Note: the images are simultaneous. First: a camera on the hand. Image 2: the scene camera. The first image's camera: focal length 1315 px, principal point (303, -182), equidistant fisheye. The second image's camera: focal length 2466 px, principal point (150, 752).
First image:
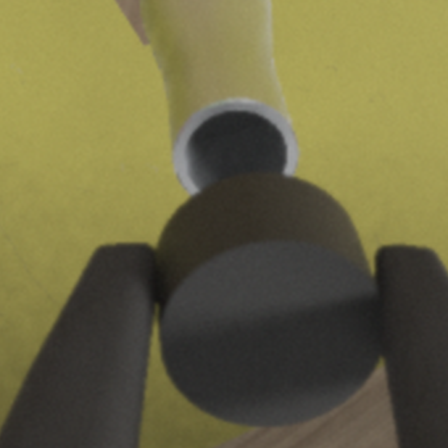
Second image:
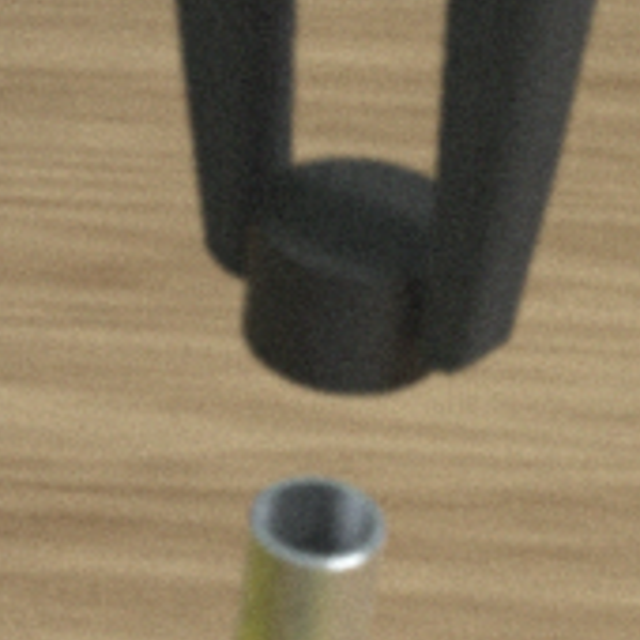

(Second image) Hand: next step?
It's lined up and straight, so push it straight on.
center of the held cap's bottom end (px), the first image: (257, 262)
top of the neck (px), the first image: (236, 157)
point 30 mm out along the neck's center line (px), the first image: (273, 332)
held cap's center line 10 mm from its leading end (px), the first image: (272, 329)
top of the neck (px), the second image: (317, 518)
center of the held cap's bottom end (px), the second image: (343, 335)
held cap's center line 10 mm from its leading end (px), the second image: (359, 229)
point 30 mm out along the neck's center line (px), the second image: (362, 220)
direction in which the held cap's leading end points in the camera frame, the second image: [-0.07, 0.69, 0.72]
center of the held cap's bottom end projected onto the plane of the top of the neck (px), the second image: (316, 520)
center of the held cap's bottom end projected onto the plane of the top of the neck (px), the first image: (236, 159)
